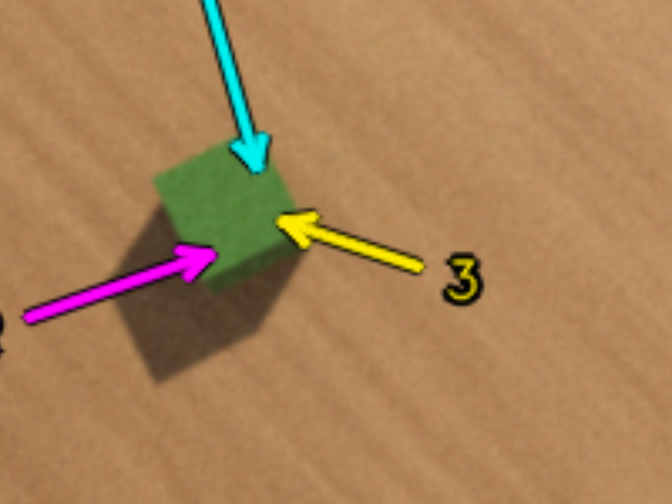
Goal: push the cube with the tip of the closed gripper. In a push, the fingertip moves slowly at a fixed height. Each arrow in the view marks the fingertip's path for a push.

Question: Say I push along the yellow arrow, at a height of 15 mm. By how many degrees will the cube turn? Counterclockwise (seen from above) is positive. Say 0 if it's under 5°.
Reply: 0
